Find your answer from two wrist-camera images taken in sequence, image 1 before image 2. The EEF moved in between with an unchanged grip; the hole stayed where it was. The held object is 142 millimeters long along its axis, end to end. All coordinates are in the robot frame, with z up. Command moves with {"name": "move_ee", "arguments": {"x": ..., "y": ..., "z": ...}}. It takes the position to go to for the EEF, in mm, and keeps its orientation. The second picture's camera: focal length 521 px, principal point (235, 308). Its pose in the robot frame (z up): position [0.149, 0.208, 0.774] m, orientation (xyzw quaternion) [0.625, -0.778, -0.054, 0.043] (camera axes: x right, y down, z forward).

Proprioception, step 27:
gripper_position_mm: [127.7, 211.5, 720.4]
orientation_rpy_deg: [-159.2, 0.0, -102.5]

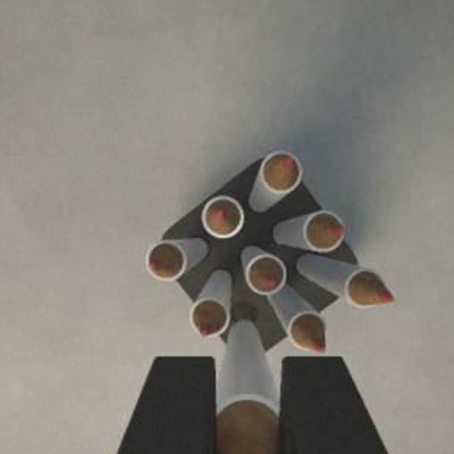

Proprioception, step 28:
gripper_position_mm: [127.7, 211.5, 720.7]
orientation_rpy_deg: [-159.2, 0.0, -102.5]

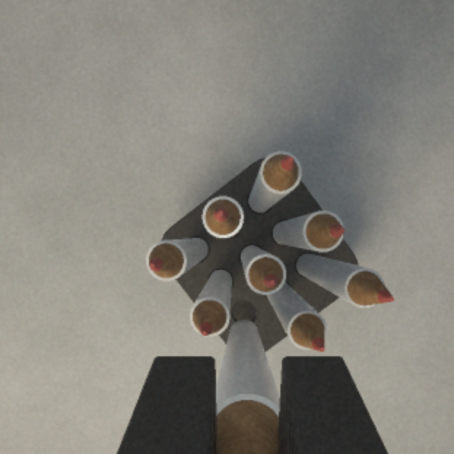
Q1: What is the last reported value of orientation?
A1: [-159.2, 0.0, -102.5]

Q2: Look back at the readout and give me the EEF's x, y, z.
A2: [127.7, 211.5, 720.7]

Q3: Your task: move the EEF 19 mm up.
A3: {"name": "move_ee", "arguments": {"x": 127.7, "y": 211.5, "z": 739.7}}
